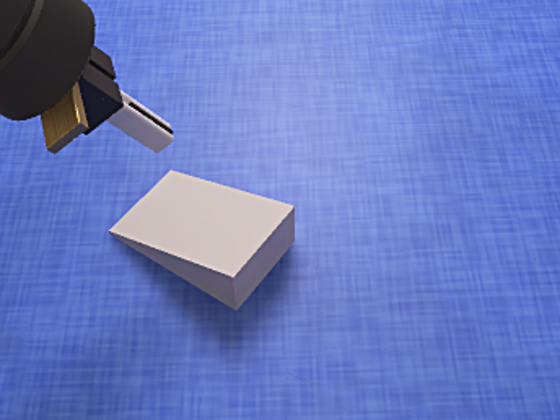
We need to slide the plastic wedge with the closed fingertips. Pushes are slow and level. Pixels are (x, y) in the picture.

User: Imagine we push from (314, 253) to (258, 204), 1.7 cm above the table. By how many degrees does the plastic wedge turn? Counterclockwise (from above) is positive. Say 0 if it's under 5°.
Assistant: 29
